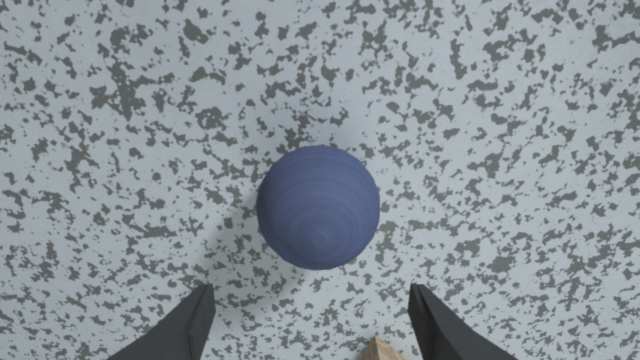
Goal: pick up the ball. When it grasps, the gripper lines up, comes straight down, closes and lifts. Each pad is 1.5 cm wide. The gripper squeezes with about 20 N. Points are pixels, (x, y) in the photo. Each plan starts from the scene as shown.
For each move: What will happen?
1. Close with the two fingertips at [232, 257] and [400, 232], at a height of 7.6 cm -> The fingers miss it, and close on air.
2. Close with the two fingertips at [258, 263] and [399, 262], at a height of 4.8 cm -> It slips out as the fingers close.
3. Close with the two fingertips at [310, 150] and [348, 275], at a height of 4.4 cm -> It's held firmly, and lifts cleanly.
